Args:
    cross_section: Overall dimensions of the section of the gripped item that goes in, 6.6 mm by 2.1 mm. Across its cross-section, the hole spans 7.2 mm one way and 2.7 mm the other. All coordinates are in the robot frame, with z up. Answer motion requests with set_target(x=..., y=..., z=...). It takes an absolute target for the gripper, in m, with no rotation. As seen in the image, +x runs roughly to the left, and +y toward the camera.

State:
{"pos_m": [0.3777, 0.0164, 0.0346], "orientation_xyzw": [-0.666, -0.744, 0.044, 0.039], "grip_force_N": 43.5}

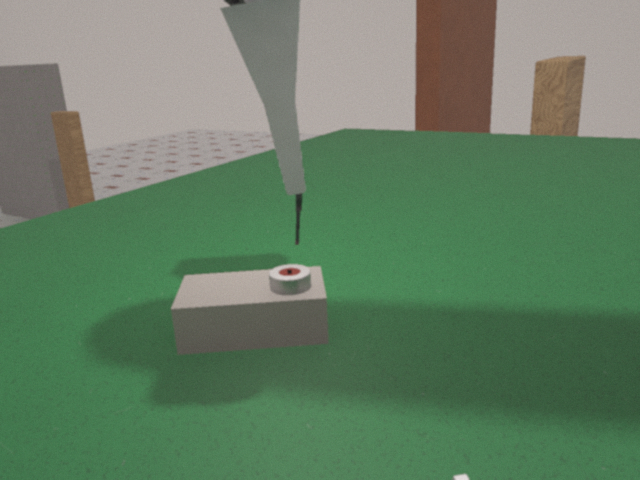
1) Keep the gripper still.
set_target(x=0.3777, y=0.0164, z=0.0346)
